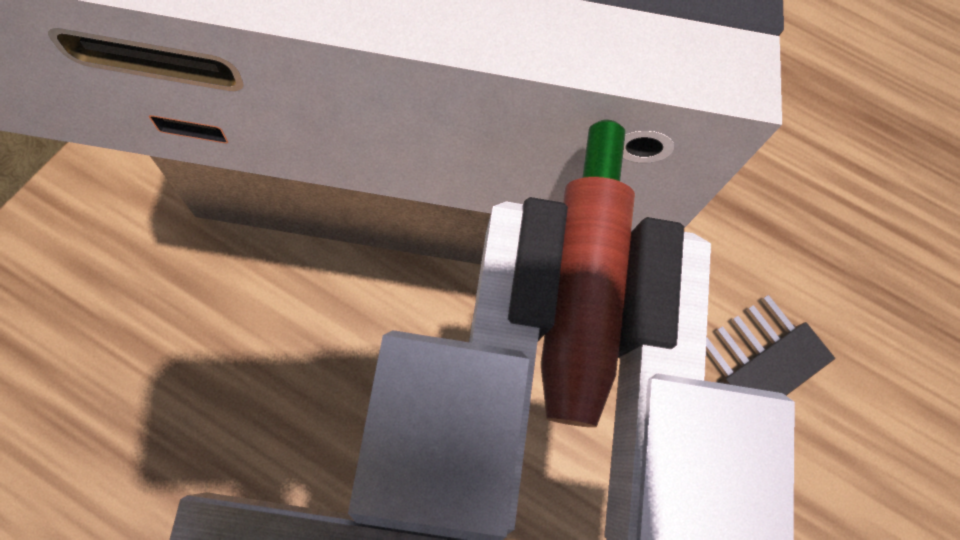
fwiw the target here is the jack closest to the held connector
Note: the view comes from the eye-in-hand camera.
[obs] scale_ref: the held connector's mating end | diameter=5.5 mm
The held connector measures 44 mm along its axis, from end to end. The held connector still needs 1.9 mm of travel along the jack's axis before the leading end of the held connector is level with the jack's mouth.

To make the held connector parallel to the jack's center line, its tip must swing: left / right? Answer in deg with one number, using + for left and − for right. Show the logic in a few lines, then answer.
Tip at (607, 126)
30 mm back along its center line: (584, 319)
If it were straight, that would be at (591, 316)
The difference has a component of 7.8 px left
At about 7.51 px/mm, that's 7.8 / 7.51 = 1.0 mm
Its rear end leans asin(1.0 / 30) = 2° that way, so its tip points right
Answer: 2
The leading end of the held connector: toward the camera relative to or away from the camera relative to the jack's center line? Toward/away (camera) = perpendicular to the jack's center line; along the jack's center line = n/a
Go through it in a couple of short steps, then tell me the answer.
Tip at (607, 126), jack at (644, 147)
Gap along the axis ≈ 1.9 mm
Pushed straight in, it lands at (608, 115)
Its miss has a component of 30.4 px toward the camera
Scale that way ≈ 3.67 px/mm
Offset = 30.4 / 3.67 = 8.3 mm
Answer: toward
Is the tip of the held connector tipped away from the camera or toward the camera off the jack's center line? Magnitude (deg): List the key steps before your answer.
Tip at (607, 126)
30 mm back along its center line: (584, 319)
If it were straight, that would be at (591, 316)
The difference has a component of 4.3 px away from the camera
At about 2.31 px/mm, that's 4.3 / 2.31 = 1.9 mm
Its rear end leans asin(1.9 / 30) = 4° that way, so its tip points toward the camera
Answer: toward, 4°
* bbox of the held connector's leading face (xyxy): [594, 119, 620, 133]
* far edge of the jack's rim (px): (643, 157)
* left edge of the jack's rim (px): (625, 146)
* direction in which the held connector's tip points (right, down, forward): [0.16, -0.94, 0.29]
